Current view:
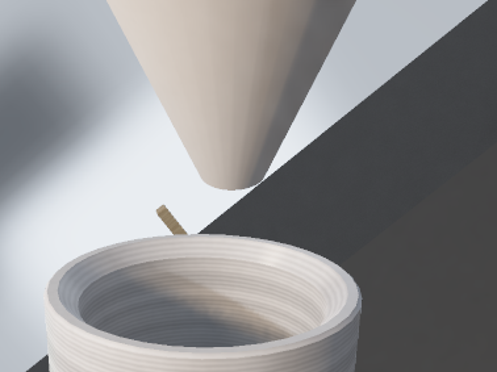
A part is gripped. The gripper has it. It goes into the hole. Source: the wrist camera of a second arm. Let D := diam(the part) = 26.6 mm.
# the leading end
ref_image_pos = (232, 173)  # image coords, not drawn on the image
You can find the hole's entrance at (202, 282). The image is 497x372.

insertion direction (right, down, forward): [-0.01, 0.91, 0.41]
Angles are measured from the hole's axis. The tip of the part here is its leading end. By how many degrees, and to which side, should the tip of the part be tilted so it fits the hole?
2° to the left
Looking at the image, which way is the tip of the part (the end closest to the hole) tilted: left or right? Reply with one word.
right
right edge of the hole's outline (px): (327, 285)
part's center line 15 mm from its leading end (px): (231, 24)
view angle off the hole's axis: 68 degrees
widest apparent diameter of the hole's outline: 252 px
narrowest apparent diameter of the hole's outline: 95 px
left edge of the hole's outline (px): (78, 280)
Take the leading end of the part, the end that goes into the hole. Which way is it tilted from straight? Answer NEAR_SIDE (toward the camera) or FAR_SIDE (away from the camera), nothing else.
FAR_SIDE
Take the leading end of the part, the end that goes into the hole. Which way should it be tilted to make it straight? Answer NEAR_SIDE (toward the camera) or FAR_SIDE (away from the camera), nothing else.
NEAR_SIDE
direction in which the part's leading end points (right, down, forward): [0.03, 0.76, 0.65]
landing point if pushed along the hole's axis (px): (229, 284)
